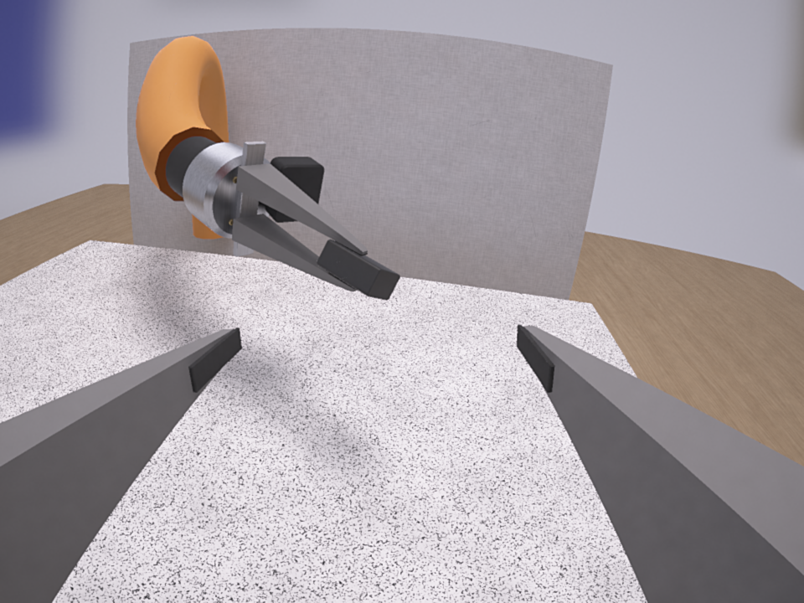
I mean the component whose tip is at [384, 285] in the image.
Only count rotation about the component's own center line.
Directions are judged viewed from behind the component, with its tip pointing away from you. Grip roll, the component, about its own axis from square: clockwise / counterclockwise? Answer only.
counterclockwise
